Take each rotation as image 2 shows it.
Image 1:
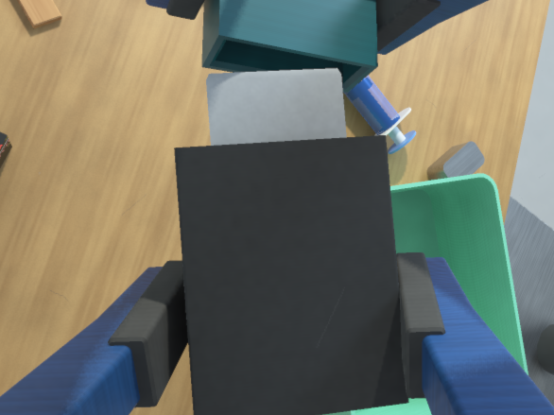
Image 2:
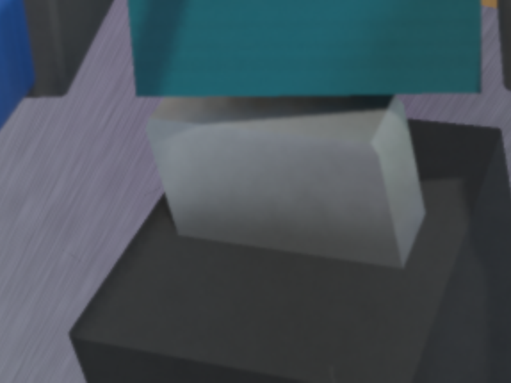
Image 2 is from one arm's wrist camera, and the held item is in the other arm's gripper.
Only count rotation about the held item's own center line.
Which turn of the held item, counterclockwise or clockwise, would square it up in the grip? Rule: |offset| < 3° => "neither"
Clockwise
